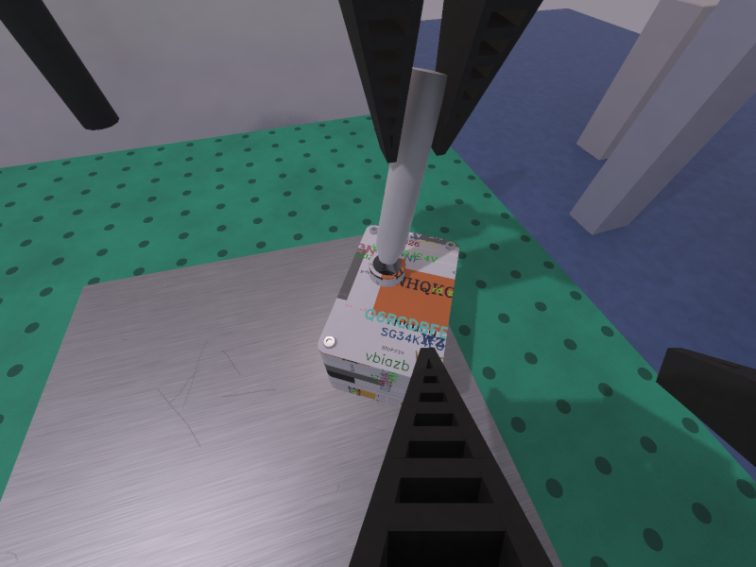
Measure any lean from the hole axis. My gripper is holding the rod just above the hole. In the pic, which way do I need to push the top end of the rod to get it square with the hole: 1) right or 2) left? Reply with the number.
2

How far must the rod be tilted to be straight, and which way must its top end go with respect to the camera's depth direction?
14 degrees, top end toward the camera

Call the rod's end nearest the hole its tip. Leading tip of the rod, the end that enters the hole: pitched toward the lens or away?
Toward the lens

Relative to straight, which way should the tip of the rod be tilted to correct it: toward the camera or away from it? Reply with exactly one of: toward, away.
away
